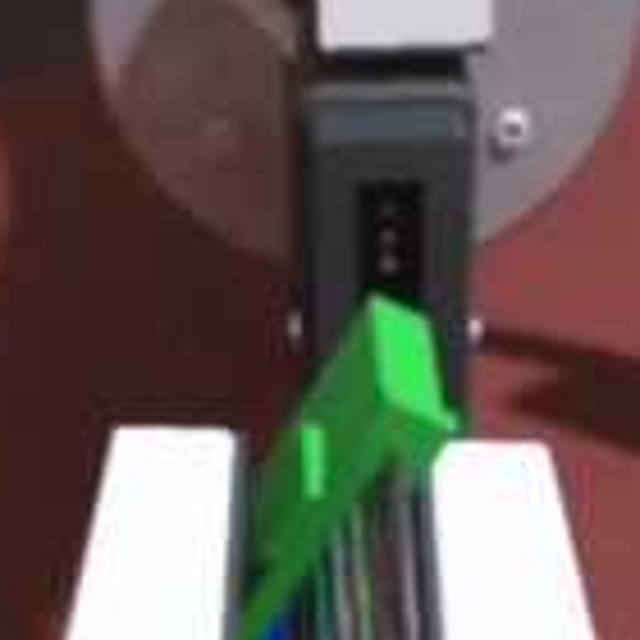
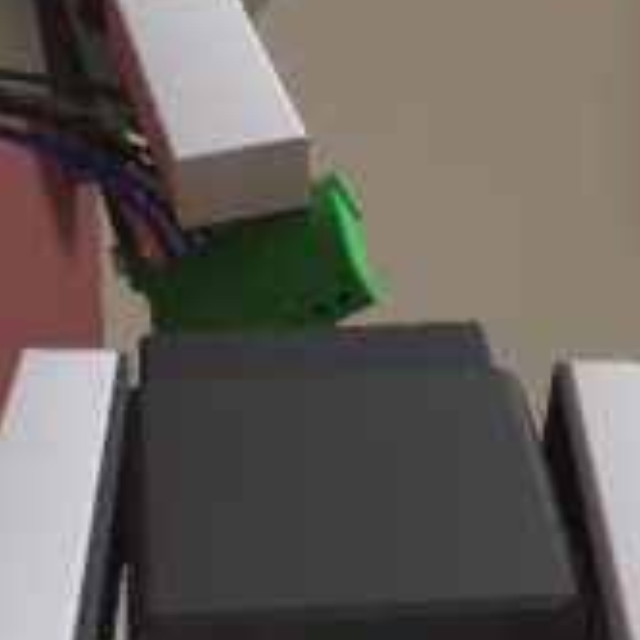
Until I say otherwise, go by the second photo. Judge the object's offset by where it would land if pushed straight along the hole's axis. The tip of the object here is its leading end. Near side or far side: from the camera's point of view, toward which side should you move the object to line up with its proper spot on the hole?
Near side
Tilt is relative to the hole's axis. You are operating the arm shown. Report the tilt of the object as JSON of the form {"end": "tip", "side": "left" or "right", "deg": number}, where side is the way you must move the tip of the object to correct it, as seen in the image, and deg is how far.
{"end": "tip", "side": "left", "deg": 2}
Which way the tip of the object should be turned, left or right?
It should be turned to the left.
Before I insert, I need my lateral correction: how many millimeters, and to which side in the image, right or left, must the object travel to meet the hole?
3.4 mm, right
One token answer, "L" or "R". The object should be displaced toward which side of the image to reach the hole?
R
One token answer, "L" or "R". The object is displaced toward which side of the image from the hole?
L
